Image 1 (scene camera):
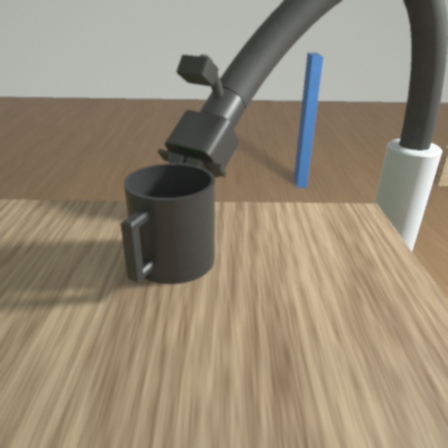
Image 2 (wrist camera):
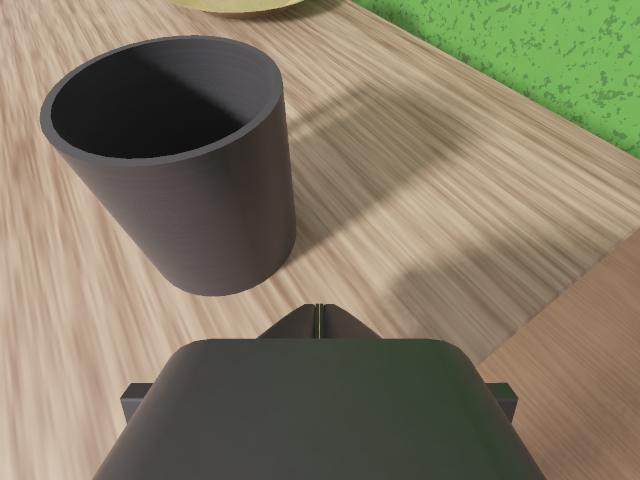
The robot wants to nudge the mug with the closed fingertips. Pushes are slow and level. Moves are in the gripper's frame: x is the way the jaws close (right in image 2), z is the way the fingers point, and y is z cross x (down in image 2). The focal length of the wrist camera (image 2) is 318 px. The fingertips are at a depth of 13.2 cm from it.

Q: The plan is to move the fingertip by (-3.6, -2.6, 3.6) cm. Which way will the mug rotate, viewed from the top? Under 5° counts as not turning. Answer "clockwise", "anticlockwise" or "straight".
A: straight

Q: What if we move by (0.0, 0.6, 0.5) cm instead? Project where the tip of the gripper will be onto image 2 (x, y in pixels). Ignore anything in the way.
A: (319, 317)

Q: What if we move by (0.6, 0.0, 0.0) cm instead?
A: (334, 313)

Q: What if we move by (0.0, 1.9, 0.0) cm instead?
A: (319, 351)
